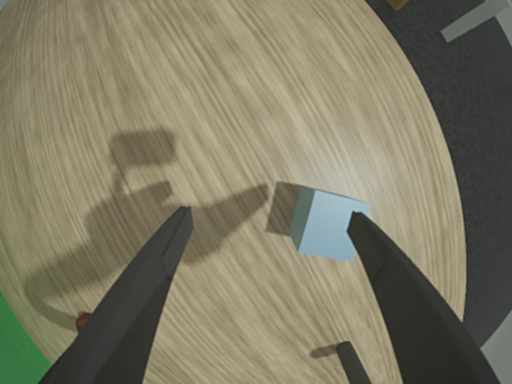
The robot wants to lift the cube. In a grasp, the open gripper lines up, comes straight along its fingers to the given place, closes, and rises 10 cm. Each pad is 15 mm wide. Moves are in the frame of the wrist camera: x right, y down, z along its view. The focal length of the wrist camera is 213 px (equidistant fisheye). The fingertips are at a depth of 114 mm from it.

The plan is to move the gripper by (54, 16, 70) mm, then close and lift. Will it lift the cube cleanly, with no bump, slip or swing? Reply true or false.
true

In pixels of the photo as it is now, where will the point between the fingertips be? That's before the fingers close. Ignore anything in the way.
(325, 226)

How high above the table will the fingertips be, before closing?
29 mm

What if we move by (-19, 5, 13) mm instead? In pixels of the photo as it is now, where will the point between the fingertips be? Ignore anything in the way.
(240, 226)

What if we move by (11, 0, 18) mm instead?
(288, 216)
